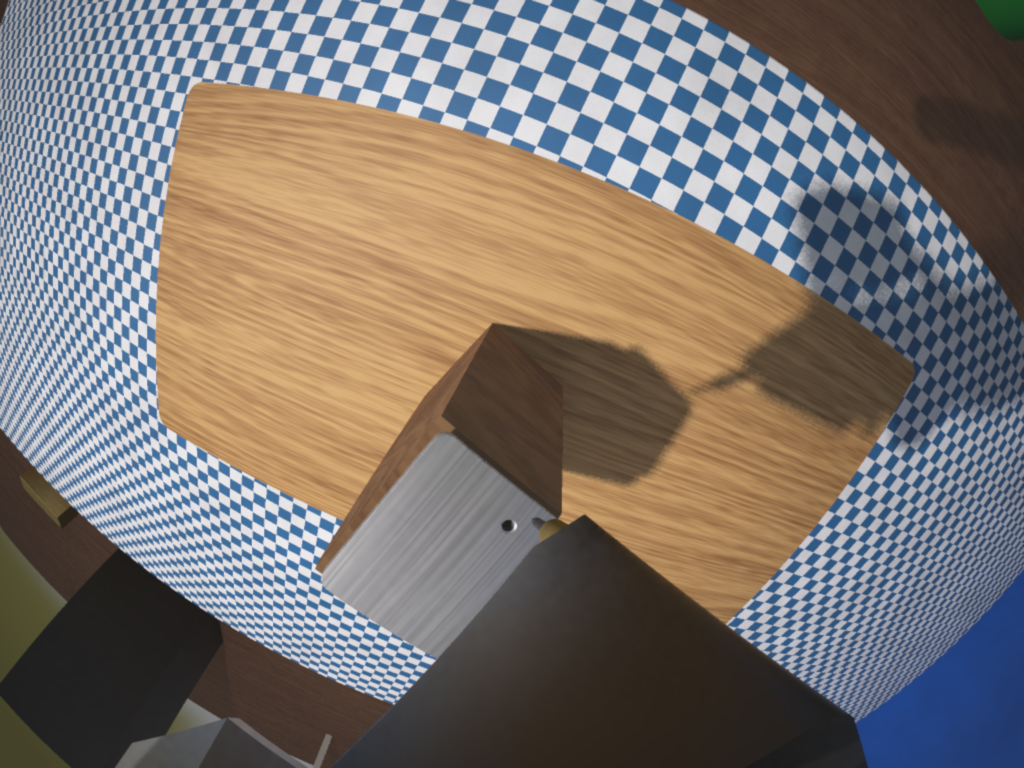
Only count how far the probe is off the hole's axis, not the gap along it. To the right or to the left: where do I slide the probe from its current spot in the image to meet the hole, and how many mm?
To the left, 5.4 mm
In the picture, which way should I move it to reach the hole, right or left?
left
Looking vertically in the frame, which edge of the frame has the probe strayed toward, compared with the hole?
The top edge
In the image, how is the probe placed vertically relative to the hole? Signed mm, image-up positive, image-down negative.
+3.9 mm
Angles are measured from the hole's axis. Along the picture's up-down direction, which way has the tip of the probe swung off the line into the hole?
Downward
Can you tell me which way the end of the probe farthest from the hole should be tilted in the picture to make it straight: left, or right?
Left
